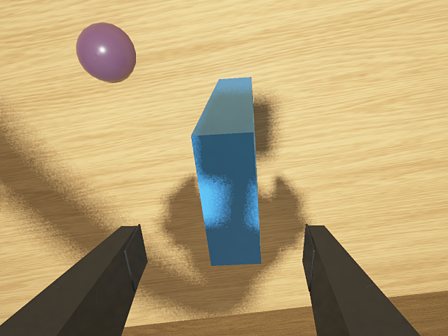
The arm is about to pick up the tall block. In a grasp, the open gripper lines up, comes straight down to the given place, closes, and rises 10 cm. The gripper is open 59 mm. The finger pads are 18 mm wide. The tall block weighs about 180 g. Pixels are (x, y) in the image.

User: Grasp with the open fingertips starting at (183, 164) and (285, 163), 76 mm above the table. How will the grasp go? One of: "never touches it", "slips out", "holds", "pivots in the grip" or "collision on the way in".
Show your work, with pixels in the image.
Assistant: Way in: clear.
The fingers overlap it by 45 mm from their tips.
Width at the pads: 25 mm
Once gripped, the pads press on it head-on.
Weight: about 180 g
Center of mass: (235, 151), 1 mm horizontally from the middle of where it's gripped
The pads can hold that.
Answer: holds
